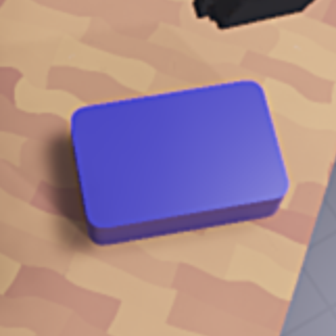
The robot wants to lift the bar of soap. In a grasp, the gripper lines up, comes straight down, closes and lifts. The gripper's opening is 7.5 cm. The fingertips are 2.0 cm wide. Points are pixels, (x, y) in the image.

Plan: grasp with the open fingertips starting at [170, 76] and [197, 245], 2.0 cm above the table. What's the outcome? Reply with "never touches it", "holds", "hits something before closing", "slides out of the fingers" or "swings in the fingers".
holds
